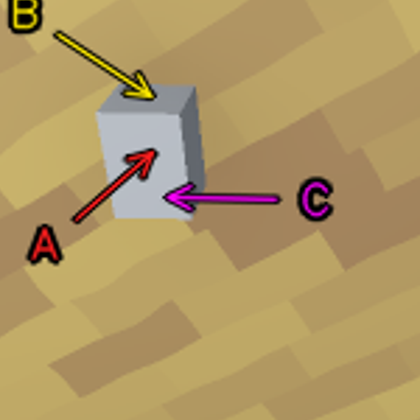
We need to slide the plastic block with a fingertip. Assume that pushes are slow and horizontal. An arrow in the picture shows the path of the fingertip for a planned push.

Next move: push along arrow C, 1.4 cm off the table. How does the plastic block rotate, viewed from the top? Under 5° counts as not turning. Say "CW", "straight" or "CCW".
CW
